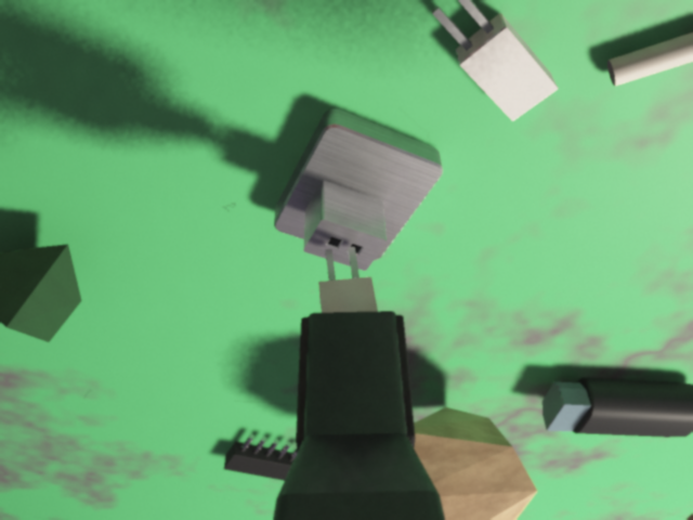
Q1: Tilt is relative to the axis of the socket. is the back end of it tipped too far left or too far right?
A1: right
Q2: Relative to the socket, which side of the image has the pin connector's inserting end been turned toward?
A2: Left
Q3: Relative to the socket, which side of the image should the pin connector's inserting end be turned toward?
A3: Right
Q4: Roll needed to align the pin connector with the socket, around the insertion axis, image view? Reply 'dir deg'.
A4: cw 27
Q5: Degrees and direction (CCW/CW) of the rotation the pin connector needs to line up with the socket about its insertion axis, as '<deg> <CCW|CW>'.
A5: 27 CW
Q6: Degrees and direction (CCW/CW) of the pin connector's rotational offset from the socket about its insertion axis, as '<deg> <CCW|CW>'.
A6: 27 CCW
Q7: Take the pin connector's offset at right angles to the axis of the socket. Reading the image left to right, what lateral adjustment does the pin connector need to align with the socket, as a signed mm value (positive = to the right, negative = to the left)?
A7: +1.1 mm
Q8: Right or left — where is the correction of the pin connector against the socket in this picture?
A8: Right
